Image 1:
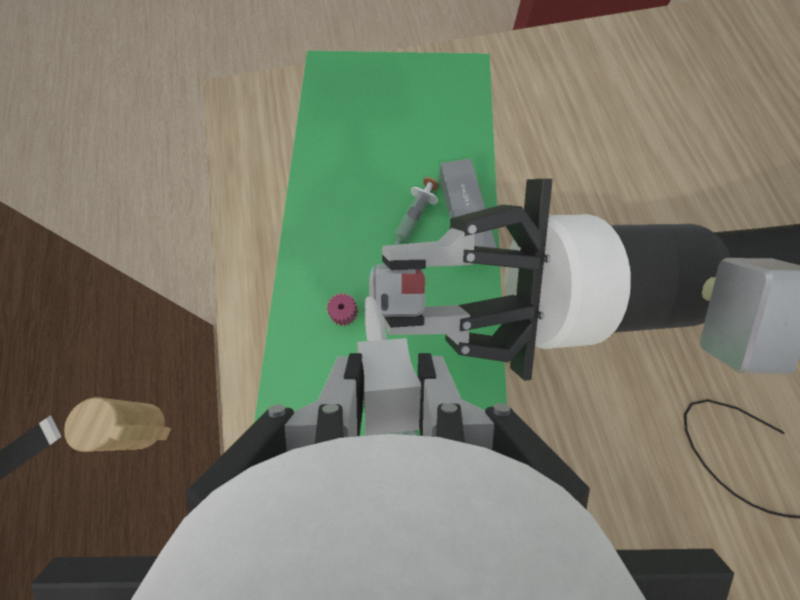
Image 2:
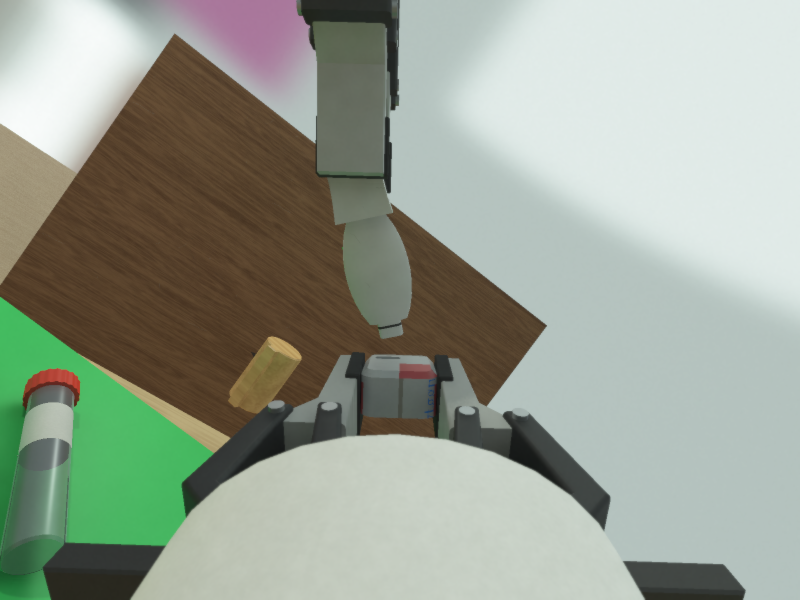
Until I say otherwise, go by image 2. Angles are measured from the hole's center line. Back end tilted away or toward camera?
toward
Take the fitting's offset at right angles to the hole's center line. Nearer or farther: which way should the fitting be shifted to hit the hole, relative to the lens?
Nearer
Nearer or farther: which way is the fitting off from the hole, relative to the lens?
Farther
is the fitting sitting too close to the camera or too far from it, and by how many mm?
too far from the camera, 8 mm
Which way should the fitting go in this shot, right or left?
It should go left.
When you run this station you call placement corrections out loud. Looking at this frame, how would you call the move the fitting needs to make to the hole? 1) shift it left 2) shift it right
1
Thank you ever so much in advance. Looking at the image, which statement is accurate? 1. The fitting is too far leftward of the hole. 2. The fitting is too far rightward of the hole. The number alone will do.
2
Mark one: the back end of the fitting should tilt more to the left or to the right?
right
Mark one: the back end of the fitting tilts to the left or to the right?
left
